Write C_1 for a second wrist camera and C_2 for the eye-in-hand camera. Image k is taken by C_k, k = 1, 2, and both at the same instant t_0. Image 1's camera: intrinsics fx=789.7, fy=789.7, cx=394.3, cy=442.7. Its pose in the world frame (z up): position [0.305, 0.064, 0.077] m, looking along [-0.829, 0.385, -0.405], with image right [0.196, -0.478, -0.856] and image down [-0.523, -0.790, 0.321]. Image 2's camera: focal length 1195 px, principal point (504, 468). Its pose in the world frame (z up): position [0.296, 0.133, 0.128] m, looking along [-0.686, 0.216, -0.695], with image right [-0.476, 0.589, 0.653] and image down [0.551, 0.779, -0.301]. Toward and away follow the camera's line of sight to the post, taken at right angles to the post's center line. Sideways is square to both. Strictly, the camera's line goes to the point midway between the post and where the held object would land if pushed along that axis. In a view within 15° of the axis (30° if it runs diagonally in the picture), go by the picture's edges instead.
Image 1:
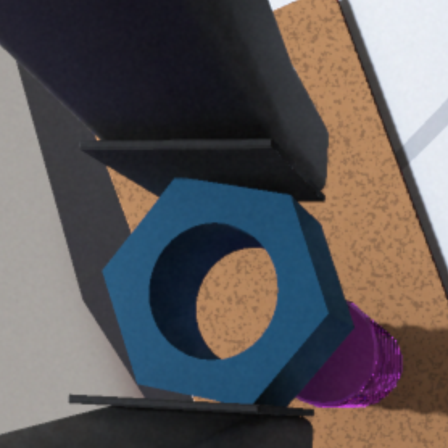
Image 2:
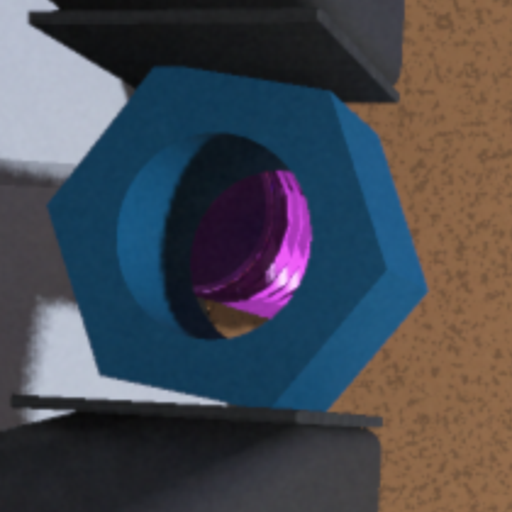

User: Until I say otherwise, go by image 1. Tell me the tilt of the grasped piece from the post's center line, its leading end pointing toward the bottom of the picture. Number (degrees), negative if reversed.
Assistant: 2
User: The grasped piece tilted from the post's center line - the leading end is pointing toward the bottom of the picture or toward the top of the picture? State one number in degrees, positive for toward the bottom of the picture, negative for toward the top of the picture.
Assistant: 2
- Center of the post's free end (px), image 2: (196, 210)
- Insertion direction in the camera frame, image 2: [0.26, 0.01, 0.97]
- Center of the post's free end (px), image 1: (322, 350)
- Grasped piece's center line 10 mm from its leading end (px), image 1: (224, 296)
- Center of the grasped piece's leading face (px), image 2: (275, 262)
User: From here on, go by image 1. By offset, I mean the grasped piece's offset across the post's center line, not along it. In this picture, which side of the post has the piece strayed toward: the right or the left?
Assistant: It has strayed toward the left.
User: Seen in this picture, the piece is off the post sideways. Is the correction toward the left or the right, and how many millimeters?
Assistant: Toward the right, 9 mm
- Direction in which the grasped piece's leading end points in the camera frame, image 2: [0.18, -0.02, 0.98]
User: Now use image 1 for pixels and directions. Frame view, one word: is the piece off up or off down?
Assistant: up
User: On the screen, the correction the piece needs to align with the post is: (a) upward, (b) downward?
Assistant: (b) downward
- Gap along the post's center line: 2 mm
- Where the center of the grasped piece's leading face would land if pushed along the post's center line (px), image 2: (286, 266)
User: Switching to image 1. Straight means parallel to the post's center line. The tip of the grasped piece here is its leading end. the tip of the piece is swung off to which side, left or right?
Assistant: right
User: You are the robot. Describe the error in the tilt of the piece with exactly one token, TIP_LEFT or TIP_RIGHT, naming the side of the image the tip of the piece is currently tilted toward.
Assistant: TIP_RIGHT
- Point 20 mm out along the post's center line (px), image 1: (289, 338)
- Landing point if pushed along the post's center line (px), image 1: (257, 310)
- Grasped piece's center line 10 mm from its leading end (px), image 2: (230, 243)
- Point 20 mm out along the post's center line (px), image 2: (67, 154)
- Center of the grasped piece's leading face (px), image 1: (252, 308)
